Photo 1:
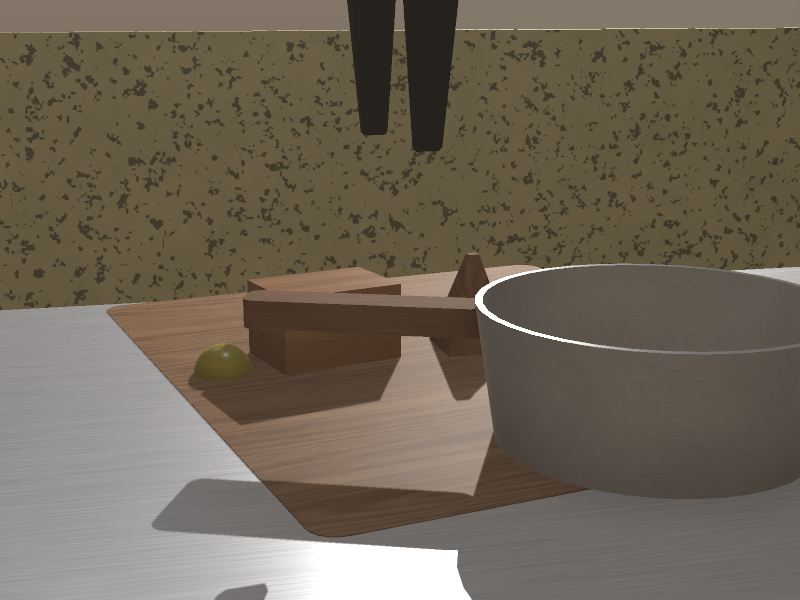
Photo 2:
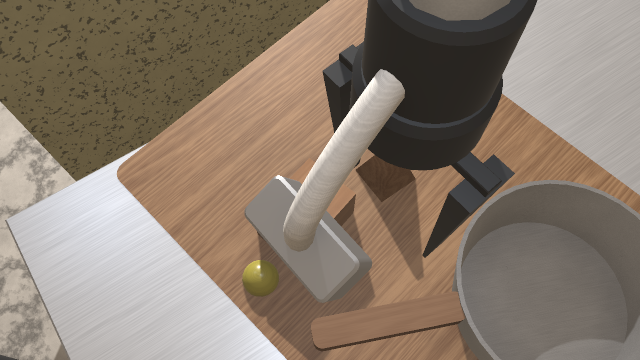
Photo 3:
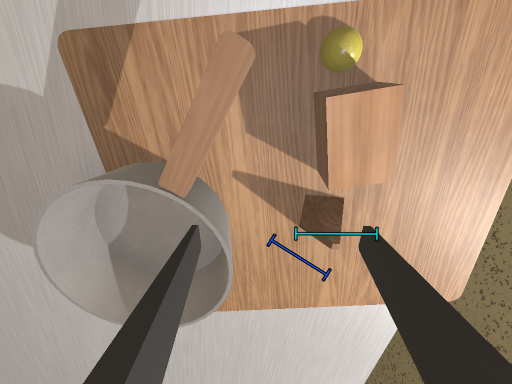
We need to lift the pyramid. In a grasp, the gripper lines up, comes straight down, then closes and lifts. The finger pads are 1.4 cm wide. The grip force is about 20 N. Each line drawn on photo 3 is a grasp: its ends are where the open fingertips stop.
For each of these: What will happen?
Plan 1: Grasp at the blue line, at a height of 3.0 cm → The fingers miss it, and close on air.
